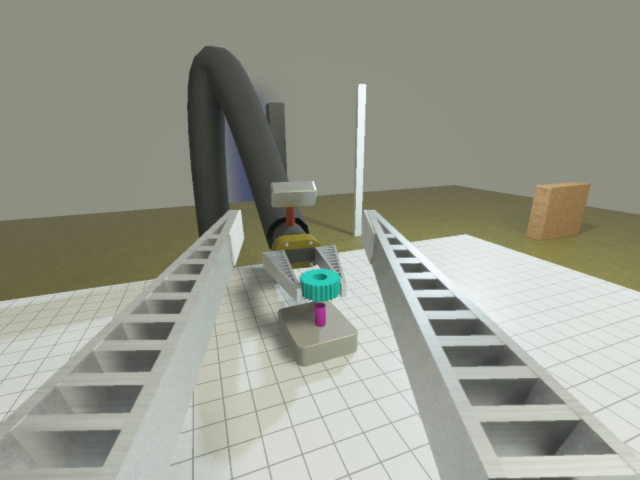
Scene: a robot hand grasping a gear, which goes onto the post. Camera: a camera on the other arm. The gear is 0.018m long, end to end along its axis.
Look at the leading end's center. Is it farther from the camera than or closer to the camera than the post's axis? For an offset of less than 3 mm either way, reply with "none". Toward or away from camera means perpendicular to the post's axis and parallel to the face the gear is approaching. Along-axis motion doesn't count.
none

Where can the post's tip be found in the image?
(320, 305)

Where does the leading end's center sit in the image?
(320, 292)

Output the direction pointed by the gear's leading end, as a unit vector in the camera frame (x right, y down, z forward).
[0.01, 0.94, 0.33]

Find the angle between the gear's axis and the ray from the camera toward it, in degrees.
61 degrees

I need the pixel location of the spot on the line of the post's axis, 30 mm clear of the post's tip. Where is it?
(319, 279)

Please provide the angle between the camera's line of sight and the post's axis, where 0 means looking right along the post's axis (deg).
61 degrees

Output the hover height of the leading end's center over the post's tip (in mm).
15.3 mm

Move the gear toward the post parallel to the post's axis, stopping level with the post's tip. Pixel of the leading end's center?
(320, 304)

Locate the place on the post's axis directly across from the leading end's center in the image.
(320, 292)

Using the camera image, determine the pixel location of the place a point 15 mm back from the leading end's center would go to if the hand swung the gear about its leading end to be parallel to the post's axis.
(319, 278)
